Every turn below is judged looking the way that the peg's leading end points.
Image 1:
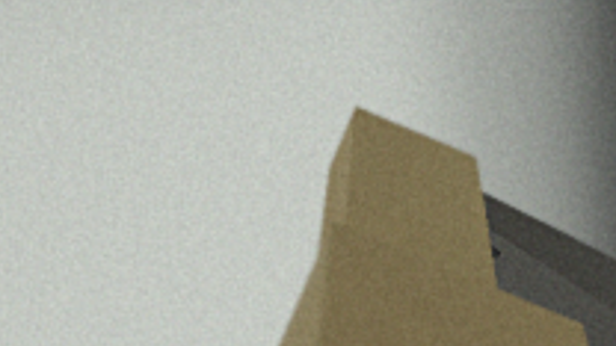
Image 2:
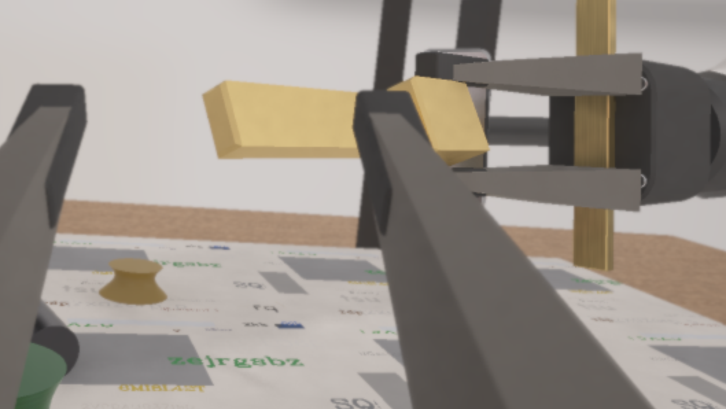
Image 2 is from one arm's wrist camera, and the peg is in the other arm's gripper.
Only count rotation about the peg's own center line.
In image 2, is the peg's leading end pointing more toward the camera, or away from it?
toward

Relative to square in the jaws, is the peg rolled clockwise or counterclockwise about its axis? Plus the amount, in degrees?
22° clockwise

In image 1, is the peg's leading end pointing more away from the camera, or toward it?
away
